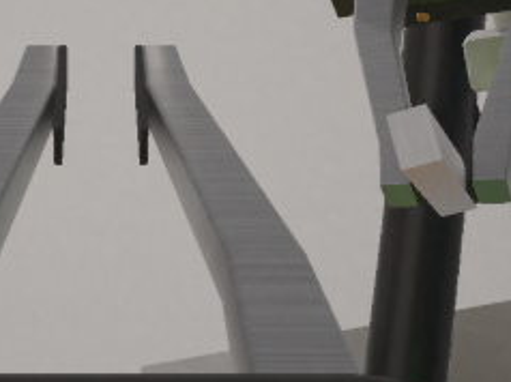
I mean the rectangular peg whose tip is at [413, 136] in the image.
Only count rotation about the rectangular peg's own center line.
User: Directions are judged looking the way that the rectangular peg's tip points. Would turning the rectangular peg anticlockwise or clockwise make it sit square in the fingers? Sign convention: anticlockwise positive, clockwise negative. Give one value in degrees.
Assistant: 13
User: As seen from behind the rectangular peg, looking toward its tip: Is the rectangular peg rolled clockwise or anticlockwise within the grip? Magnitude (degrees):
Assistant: Clockwise, 13°
